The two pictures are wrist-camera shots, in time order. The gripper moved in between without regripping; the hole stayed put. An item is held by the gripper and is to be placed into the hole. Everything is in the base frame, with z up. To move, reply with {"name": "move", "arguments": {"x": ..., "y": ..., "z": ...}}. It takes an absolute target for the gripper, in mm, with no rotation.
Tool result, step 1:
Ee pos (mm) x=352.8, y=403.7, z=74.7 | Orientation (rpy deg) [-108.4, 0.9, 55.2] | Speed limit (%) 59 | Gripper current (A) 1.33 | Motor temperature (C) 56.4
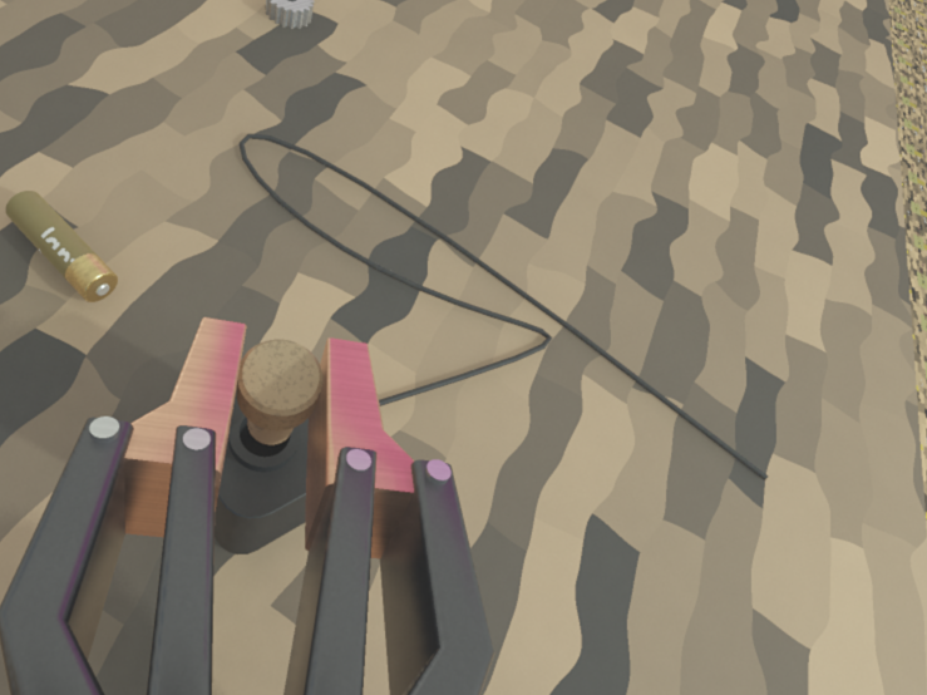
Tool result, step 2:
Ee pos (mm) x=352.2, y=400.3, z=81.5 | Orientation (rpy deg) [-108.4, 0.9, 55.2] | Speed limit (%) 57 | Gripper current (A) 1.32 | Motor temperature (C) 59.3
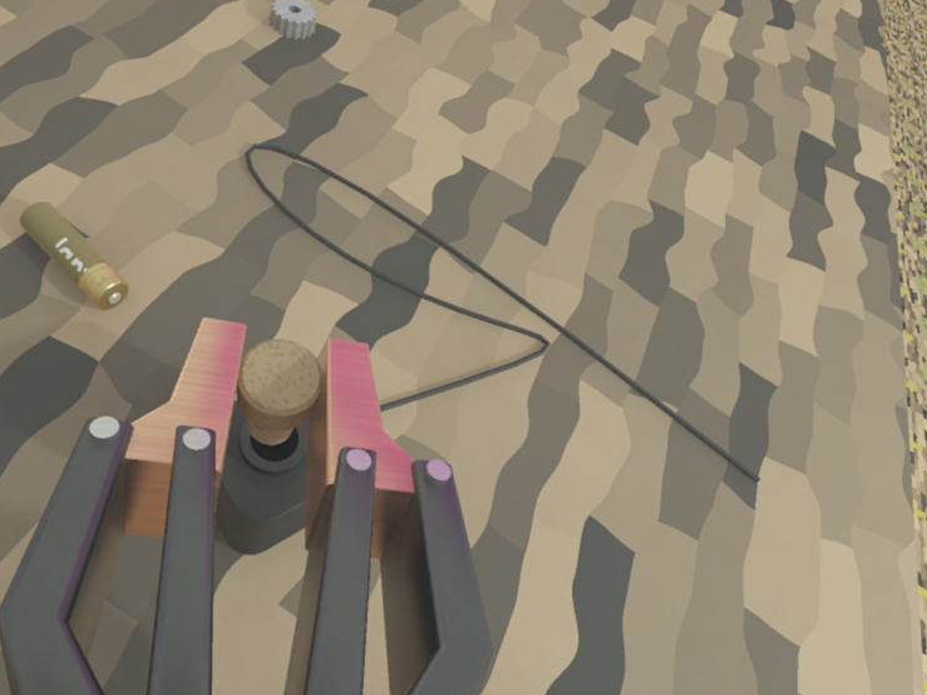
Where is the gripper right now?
x=352.2, y=400.3, z=81.5

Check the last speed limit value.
57%

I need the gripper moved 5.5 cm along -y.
{"name": "move", "arguments": {"x": 352.2, "y": 345.3, "z": 81.5}}

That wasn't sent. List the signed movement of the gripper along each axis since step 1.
x=-0.6, y=-3.4, z=6.8
